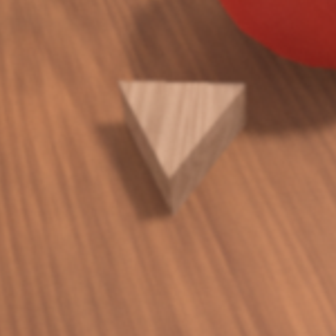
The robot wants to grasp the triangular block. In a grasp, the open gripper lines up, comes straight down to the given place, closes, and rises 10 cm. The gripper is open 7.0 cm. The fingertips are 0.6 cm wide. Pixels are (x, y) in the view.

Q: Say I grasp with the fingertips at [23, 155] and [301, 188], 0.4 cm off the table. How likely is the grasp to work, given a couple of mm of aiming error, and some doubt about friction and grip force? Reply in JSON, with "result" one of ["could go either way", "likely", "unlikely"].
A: {"result": "could go either way"}
